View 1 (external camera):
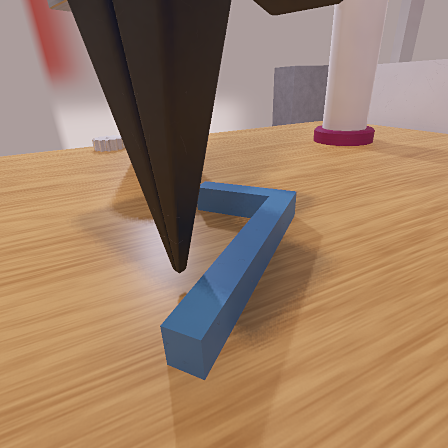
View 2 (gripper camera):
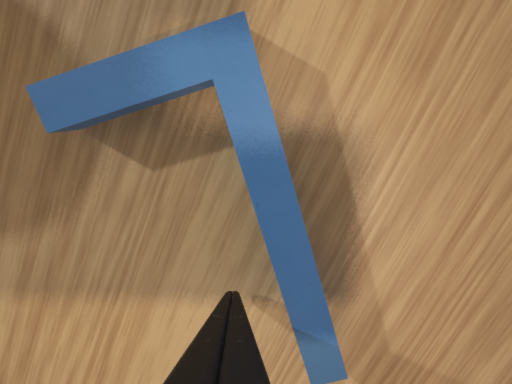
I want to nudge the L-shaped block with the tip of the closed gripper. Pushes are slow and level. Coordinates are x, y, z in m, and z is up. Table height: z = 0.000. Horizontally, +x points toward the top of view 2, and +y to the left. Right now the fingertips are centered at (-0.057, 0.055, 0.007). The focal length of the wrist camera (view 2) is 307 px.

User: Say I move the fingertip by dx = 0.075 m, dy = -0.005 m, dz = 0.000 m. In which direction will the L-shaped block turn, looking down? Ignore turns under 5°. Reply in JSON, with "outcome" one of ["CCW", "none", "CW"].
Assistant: {"outcome": "none"}

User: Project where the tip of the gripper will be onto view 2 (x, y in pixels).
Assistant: (241, 117)

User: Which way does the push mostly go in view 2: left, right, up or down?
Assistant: up

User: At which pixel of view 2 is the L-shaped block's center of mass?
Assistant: (241, 184)
